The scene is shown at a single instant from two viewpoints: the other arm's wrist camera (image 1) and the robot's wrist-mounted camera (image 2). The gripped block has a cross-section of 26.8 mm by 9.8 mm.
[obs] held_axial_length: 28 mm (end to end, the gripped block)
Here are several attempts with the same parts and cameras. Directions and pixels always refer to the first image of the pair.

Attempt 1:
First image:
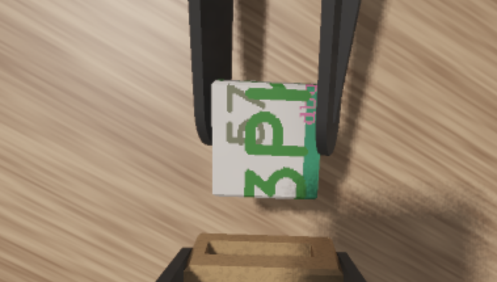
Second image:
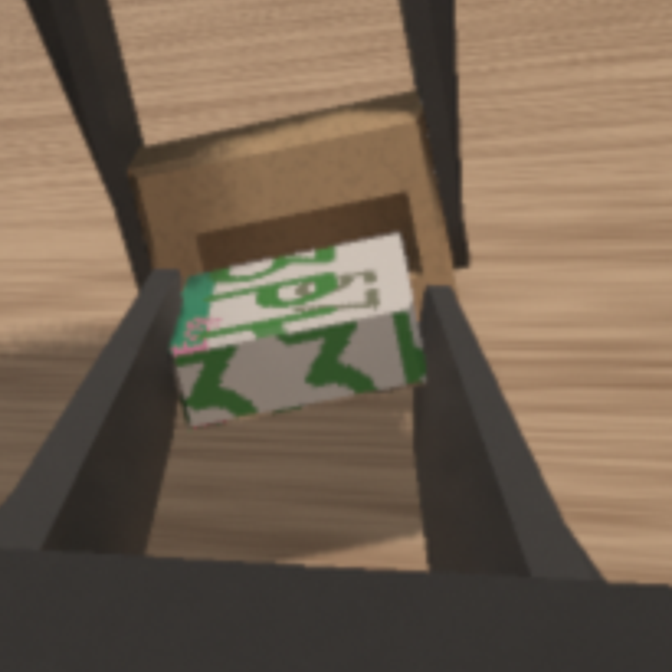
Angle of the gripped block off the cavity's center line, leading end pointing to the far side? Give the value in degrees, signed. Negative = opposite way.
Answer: 0
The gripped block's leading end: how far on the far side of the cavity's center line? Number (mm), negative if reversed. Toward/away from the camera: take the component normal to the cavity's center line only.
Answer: 0.0
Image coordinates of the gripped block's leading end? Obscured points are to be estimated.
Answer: (265, 194)
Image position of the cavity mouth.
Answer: (259, 248)
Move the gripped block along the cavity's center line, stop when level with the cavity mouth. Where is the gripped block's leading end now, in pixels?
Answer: (263, 248)

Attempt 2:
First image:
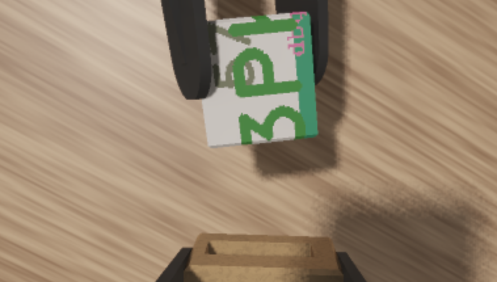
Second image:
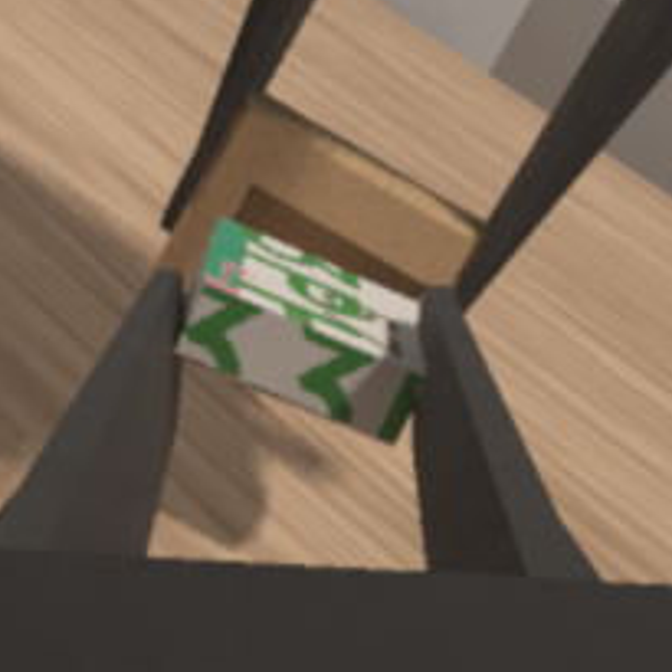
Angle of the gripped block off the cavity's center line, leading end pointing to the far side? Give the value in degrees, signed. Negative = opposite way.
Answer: -1
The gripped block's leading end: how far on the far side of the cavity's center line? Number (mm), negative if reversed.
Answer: -2.9
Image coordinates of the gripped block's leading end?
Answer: (262, 140)
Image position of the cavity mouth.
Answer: (259, 248)
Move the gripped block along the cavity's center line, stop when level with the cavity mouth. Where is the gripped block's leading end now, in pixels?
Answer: (259, 251)
